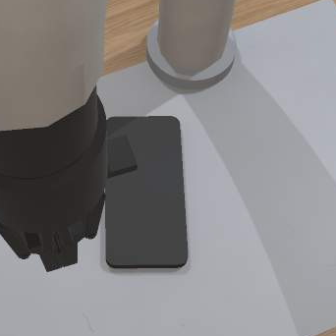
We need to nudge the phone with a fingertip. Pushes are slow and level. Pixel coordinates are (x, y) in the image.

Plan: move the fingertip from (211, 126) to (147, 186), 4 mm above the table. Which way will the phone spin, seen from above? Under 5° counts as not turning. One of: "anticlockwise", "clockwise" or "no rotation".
anticlockwise
